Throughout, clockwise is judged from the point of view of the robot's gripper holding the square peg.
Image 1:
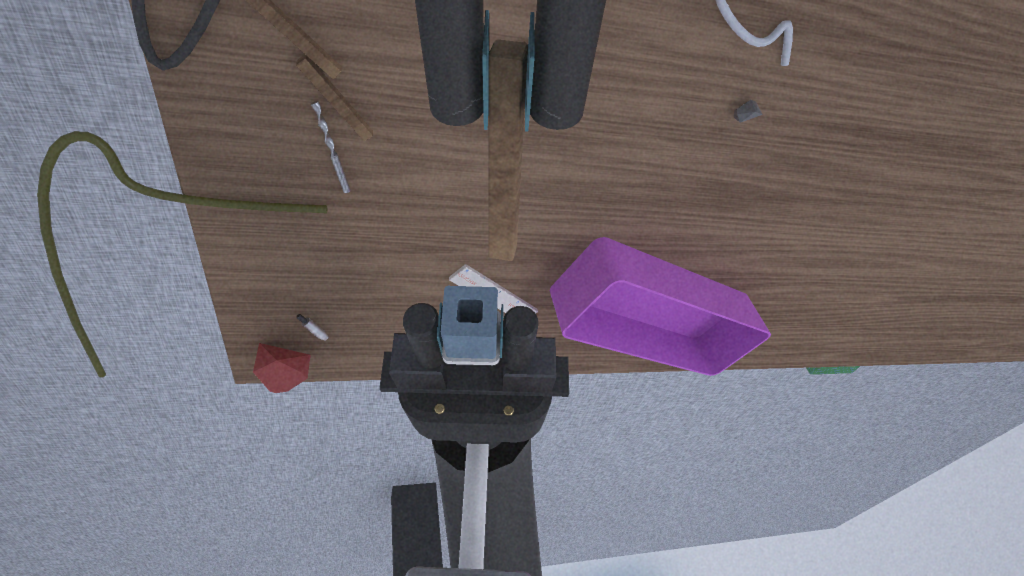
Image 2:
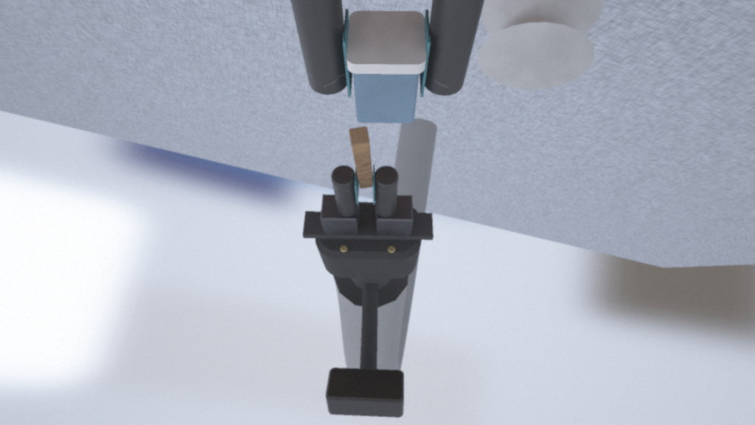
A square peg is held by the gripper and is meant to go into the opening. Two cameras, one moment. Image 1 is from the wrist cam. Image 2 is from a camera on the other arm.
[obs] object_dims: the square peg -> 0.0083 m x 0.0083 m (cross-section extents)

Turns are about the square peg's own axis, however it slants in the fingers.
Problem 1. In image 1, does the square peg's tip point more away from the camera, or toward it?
Away
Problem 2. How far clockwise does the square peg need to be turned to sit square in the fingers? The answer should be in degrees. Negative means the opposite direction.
-10
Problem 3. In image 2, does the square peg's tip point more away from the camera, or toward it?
Toward
